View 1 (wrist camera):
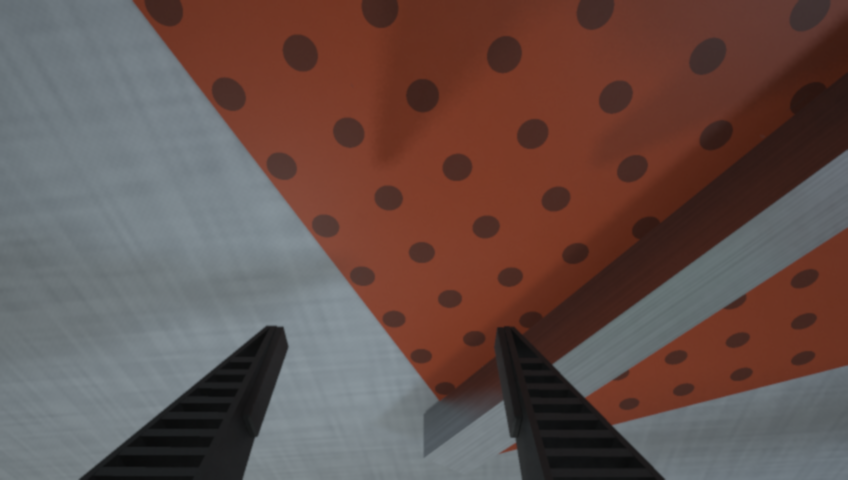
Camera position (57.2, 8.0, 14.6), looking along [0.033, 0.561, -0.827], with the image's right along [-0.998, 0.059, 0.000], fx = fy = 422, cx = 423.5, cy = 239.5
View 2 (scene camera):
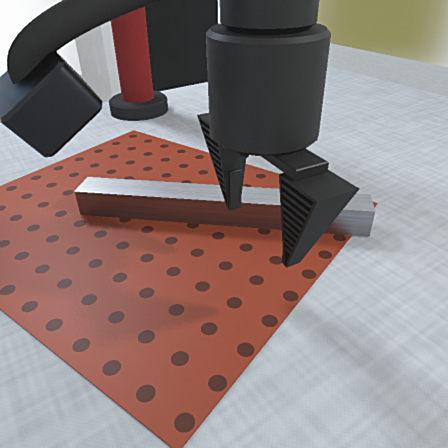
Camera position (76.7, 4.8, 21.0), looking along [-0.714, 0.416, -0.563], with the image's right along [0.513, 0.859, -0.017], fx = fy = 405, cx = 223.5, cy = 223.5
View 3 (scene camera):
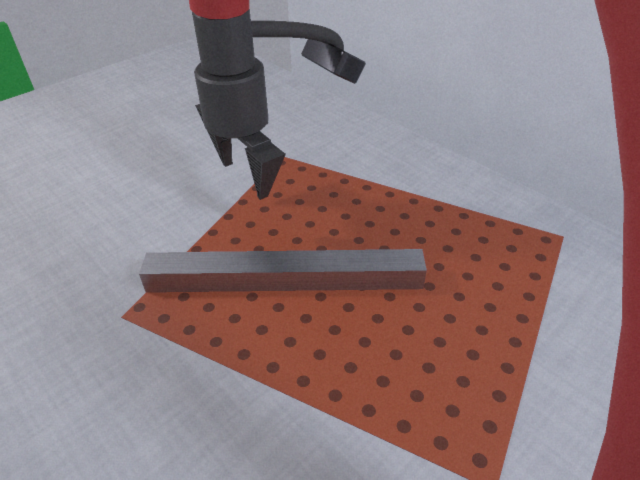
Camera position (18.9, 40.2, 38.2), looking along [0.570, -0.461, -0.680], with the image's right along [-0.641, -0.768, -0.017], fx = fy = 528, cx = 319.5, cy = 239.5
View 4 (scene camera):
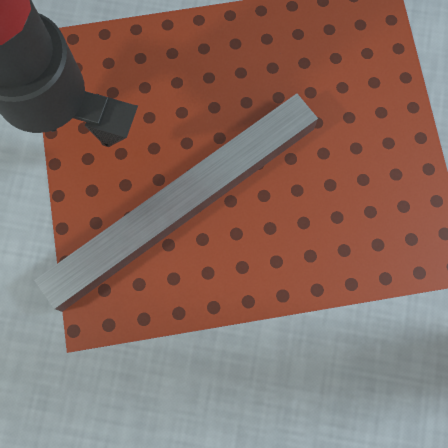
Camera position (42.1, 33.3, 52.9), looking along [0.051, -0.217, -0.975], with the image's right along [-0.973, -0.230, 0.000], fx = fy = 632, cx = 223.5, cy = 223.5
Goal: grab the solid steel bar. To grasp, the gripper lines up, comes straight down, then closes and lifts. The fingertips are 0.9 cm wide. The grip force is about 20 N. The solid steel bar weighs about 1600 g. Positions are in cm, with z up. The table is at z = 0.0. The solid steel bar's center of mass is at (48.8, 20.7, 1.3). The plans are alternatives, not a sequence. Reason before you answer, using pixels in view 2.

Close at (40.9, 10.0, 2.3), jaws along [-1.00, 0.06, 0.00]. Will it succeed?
Open fingertips: (73, 176) and (86, 207)
Their height above the table: 2.3 cm
Way in: clear.
The fingers overlap it by 0.3 cm from their tips.
They meet a corner or a slope.
That's too steep for friction to hold.
Answer: No.

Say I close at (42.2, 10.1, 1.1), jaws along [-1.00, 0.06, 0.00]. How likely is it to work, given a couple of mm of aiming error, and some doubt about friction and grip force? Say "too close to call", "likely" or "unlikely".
Open fingertips: (80, 191) and (95, 224)
Their height above the table: 1.1 cm
Way in: clear.
The fingers overlap it by 1.5 cm from their tips.
They meet a corner or a slope.
That's too steep for friction to hold.
Answer: unlikely
